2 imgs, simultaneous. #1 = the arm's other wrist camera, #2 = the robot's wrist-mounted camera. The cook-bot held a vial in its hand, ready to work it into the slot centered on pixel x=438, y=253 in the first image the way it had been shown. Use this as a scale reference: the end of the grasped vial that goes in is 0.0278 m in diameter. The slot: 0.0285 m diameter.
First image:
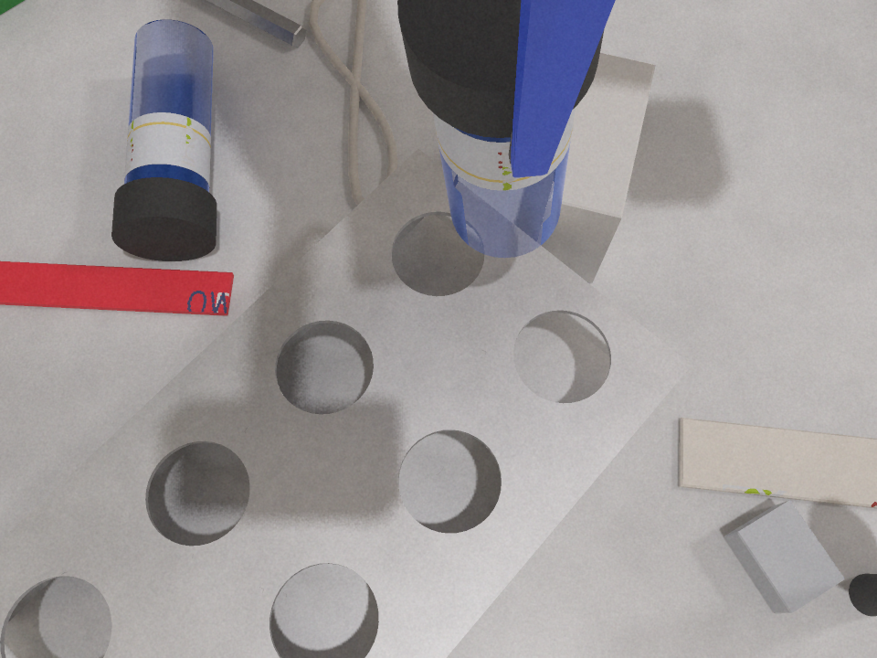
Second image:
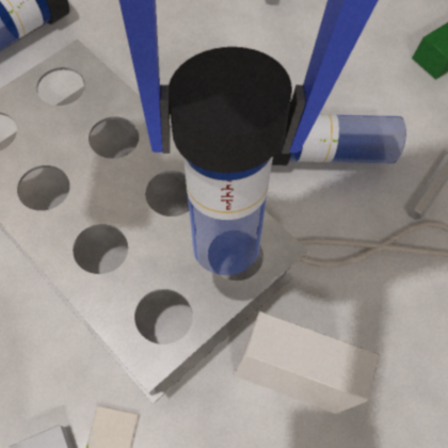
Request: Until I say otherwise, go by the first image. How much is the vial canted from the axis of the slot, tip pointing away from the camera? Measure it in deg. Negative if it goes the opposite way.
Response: 5
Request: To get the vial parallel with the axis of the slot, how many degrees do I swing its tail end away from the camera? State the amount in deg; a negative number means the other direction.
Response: 5
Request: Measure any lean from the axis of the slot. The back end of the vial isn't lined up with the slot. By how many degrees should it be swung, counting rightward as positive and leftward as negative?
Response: +5°
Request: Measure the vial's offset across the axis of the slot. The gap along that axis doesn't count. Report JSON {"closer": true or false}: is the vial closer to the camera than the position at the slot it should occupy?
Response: {"closer": true}
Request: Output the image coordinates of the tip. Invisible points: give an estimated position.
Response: (505, 207)
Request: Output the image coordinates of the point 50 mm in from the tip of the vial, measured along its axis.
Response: (503, 102)
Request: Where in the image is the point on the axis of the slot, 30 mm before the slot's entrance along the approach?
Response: (438, 205)
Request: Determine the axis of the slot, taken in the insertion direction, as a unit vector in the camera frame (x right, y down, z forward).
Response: [0.00, 0.35, 0.94]
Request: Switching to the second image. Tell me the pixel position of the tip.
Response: (226, 247)
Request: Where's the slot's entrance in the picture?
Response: (235, 254)
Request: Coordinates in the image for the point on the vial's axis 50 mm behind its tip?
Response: (227, 166)
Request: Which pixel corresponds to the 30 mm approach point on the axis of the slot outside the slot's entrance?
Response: (242, 226)
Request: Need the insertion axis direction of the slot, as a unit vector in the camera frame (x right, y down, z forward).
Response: [0.00, 0.34, 0.94]
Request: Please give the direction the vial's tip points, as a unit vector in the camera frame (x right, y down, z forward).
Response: [0.07, 0.43, 0.90]
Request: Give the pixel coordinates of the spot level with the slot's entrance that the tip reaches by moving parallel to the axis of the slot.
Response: (218, 284)
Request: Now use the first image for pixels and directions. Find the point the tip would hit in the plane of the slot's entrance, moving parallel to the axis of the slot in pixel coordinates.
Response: (494, 275)
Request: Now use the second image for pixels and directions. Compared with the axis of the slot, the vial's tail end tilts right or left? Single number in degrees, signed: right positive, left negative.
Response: -5
